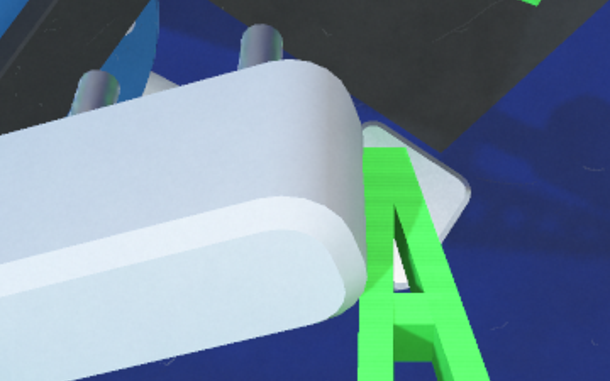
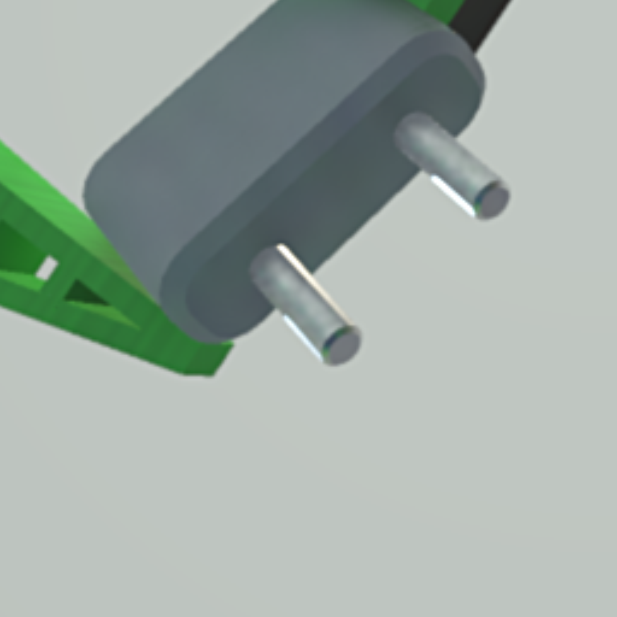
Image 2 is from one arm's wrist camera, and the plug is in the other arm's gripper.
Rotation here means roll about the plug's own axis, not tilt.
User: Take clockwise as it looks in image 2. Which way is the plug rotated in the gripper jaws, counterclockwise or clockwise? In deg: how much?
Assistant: clockwise, 16°

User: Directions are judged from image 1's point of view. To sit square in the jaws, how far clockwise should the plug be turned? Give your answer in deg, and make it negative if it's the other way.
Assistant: 16
